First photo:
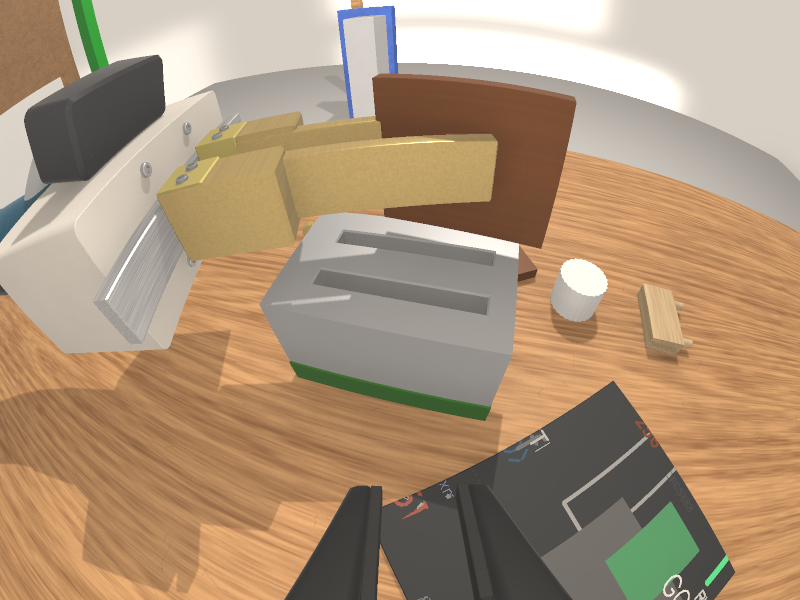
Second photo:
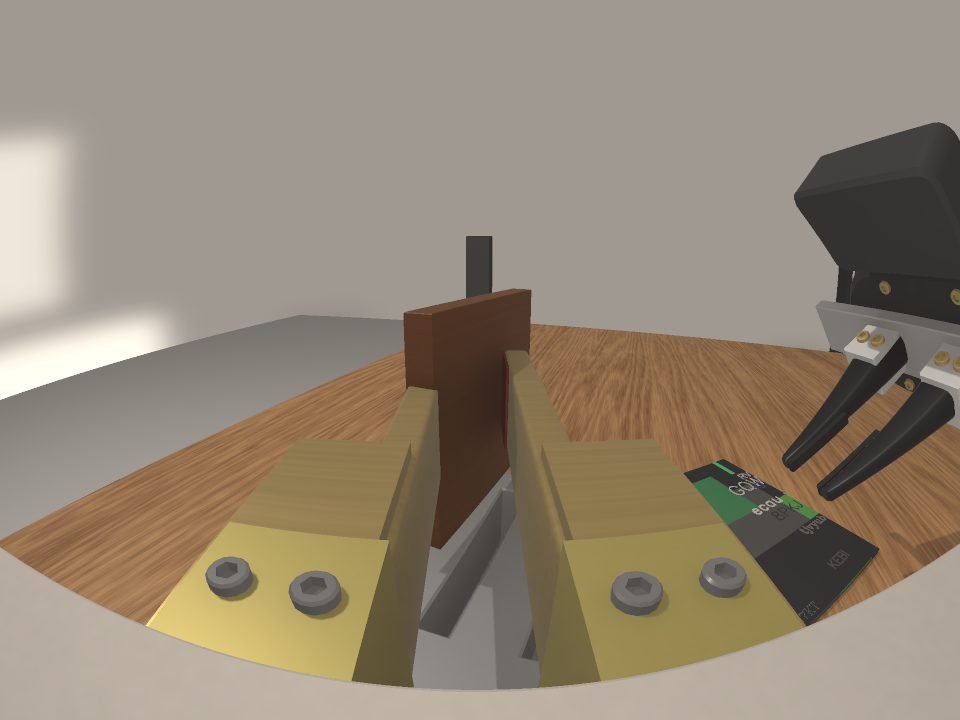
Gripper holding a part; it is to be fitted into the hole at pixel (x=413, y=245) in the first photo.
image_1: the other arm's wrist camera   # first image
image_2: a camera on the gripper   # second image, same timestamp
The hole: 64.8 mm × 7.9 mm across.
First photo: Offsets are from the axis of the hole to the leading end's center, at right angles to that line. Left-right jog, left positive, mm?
19.3 mm

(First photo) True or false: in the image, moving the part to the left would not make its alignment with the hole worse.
True

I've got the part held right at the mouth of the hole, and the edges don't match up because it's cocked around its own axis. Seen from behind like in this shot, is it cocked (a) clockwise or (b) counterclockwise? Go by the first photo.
a

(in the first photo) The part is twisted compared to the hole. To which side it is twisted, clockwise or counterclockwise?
Clockwise

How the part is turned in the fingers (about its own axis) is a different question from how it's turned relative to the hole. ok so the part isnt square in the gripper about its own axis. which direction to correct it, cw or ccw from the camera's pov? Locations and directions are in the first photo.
ccw

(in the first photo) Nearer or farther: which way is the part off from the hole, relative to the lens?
Farther
